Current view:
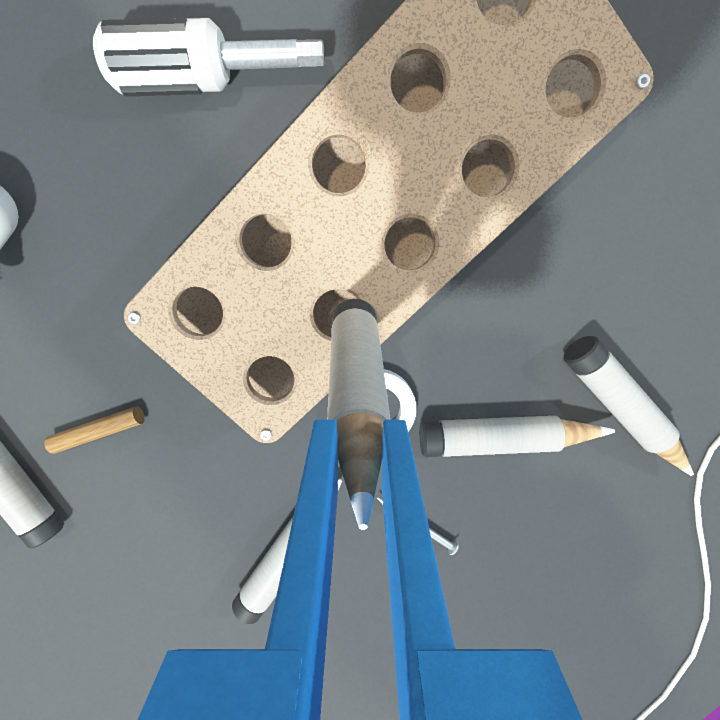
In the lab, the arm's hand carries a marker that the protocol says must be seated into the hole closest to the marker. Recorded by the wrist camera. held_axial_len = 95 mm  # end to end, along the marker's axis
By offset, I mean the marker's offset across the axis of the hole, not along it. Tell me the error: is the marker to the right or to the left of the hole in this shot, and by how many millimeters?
To the right, 6.7 millimeters

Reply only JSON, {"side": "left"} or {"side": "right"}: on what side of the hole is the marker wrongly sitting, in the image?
{"side": "right"}

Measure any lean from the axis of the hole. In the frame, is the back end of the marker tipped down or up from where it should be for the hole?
down

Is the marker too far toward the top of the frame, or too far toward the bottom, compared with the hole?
Too far toward the bottom

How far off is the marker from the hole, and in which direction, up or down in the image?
0.9 mm down
